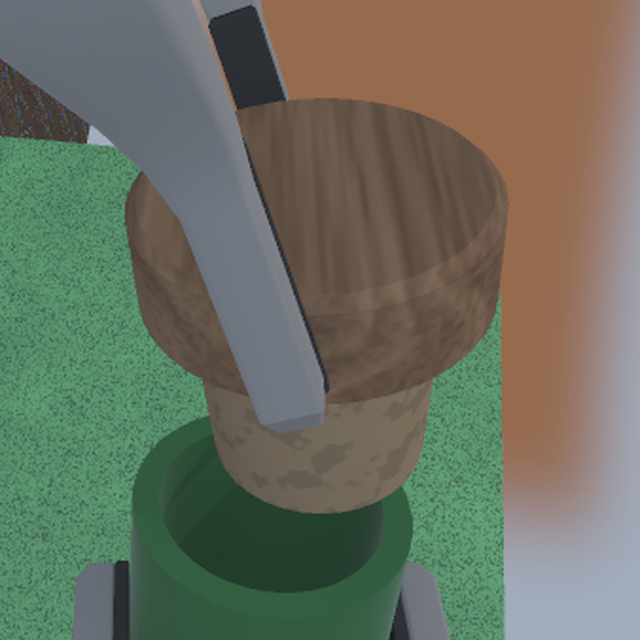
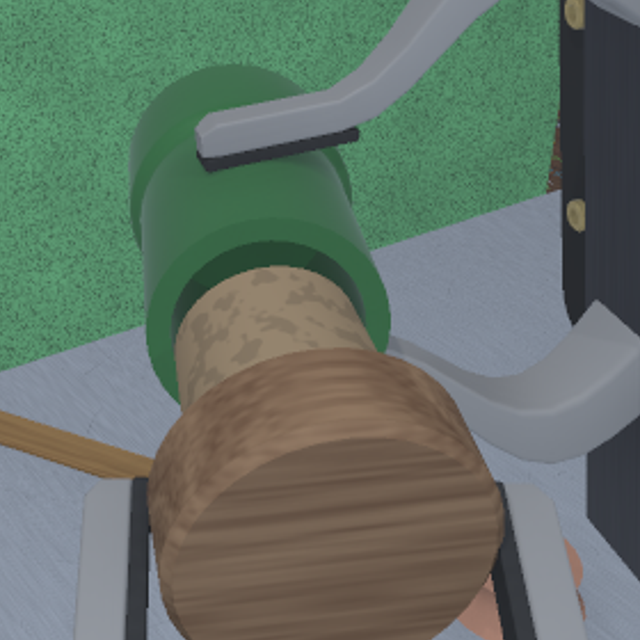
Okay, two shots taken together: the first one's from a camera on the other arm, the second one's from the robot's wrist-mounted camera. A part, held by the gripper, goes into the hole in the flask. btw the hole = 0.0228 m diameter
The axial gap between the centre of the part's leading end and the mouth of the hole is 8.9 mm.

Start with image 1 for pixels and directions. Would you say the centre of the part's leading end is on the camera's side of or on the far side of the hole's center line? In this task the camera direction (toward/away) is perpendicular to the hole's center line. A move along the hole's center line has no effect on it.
far side

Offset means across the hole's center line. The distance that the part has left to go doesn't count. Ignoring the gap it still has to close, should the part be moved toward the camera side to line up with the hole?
Yes

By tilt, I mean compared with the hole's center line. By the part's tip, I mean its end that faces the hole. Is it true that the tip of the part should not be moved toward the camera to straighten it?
No

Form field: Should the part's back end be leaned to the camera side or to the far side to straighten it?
The back end should be leaned 6° to the far side.

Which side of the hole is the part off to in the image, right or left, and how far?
Right, 4 mm

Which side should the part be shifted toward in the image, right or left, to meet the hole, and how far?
Left, 4 mm

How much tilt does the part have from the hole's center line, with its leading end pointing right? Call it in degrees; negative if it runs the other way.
+7
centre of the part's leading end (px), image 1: [316, 430]
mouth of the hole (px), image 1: [270, 501]
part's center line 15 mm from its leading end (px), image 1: [313, 315]
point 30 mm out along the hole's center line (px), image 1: [301, 254]
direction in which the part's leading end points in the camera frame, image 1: [0.12, 0.80, 0.59]
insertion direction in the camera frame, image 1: [-0.02, 0.85, 0.53]
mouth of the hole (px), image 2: [268, 329]
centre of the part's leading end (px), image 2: [267, 343]
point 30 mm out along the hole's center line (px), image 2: [307, 504]
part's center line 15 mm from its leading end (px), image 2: [299, 445]
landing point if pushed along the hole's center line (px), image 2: [258, 301]
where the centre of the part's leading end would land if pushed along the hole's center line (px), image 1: [307, 495]
